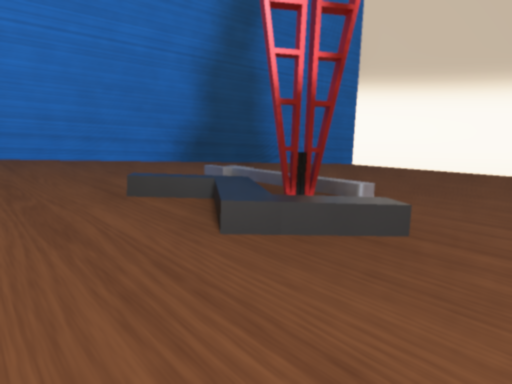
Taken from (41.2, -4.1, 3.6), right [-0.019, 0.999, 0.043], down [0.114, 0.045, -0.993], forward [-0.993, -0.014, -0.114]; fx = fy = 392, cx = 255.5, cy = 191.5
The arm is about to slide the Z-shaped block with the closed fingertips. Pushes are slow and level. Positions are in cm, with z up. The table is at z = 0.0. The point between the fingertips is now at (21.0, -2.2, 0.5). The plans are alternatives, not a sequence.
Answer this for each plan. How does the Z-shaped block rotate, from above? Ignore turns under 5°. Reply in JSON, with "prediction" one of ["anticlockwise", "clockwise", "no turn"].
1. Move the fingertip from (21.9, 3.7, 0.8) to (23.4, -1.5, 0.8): {"prediction": "clockwise"}
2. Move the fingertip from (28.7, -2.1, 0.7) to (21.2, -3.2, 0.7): {"prediction": "anticlockwise"}
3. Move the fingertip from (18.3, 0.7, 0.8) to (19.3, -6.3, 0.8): {"prediction": "no turn"}
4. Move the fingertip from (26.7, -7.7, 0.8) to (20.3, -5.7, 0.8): {"prediction": "anticlockwise"}
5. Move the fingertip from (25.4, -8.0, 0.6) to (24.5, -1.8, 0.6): {"prediction": "anticlockwise"}
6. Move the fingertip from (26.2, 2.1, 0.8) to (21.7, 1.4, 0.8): {"prediction": "anticlockwise"}
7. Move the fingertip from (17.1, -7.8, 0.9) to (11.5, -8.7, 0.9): {"prediction": "clockwise"}
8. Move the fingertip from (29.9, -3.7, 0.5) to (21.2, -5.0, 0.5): {"prediction": "no turn"}
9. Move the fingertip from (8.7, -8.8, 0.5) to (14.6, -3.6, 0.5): {"prediction": "clockwise"}
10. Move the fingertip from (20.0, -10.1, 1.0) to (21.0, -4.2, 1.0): {"prediction": "anticlockwise"}
